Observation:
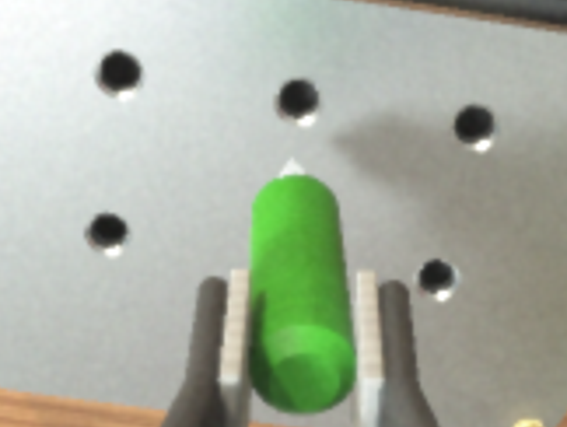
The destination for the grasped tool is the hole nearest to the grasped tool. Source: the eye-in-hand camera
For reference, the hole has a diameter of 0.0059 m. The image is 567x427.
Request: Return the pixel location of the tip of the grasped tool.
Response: (292, 161)

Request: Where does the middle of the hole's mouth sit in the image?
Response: (298, 101)

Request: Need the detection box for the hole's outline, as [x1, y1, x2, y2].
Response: [278, 81, 319, 120]

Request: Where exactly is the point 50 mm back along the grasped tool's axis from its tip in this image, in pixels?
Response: (303, 369)

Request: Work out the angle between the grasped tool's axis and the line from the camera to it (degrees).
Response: 25°

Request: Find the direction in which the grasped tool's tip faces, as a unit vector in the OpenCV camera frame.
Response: [-0.02, -0.55, 0.83]

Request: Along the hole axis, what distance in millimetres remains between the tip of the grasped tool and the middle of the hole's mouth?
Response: 10.7 mm

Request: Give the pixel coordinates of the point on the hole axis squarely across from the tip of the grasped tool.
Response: (297, 131)

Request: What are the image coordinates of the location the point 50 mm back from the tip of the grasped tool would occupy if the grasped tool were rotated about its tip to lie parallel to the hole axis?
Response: (284, 368)

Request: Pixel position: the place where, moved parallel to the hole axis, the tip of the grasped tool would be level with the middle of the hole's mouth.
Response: (294, 130)

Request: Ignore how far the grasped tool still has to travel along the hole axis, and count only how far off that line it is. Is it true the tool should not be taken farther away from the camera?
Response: Yes

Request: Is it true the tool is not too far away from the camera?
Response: No

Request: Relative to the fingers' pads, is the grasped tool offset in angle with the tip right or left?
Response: left
